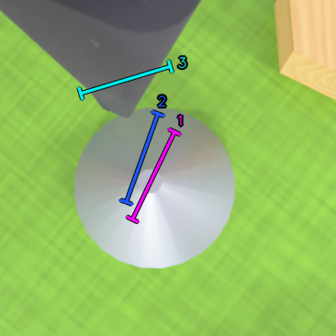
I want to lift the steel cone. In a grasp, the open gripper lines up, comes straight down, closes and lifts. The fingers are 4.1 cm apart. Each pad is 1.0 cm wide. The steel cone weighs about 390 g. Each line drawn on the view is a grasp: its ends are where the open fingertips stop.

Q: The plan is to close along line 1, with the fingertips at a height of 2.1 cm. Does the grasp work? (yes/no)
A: no
